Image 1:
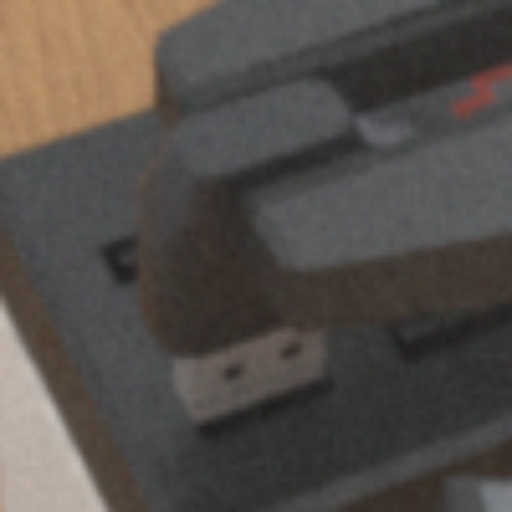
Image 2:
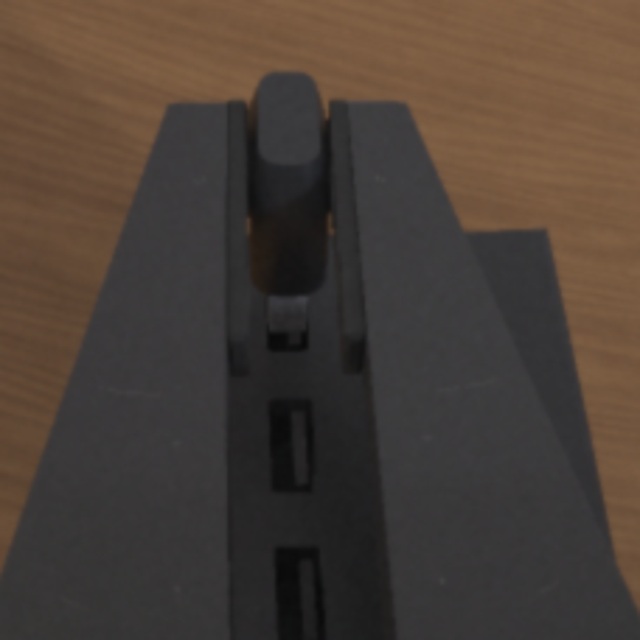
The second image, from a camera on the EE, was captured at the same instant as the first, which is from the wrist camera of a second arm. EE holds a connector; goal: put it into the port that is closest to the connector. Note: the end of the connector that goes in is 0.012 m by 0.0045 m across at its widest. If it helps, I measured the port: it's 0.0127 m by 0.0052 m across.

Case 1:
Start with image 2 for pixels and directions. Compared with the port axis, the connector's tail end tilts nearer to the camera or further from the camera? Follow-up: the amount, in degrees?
0°

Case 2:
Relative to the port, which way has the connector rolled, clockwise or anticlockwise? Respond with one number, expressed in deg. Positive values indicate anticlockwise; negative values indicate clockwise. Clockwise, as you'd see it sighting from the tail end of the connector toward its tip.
0
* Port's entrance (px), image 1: (258, 393)
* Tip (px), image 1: (248, 381)
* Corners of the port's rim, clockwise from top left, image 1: (178, 396), (310, 346), (337, 391), (204, 442)
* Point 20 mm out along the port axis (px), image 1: (265, 247)
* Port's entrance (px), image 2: (286, 308)
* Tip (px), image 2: (286, 291)
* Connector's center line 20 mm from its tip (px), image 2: (287, 191)
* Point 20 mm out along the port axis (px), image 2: (288, 211)
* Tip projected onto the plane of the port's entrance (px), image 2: (285, 302)
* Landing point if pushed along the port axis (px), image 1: (247, 398)

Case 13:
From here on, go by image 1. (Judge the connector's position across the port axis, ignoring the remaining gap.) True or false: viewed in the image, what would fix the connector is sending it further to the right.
True
